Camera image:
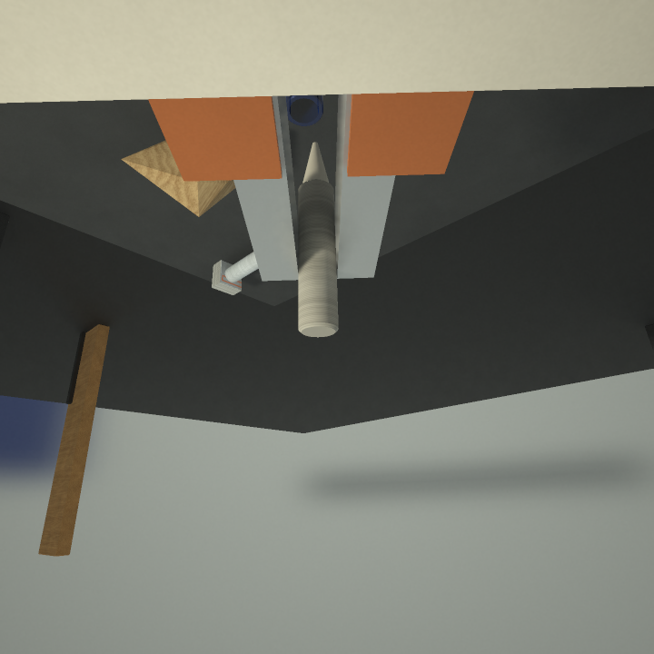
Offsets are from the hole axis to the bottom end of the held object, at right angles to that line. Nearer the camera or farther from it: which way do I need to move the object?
Farther from it.
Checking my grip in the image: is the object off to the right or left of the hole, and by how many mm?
Right, 4.1 mm
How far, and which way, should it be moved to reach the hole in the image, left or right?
4.1 mm left
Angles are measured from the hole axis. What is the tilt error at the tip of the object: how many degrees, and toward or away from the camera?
4° toward the camera
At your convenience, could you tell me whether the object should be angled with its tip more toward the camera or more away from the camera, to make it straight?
Away
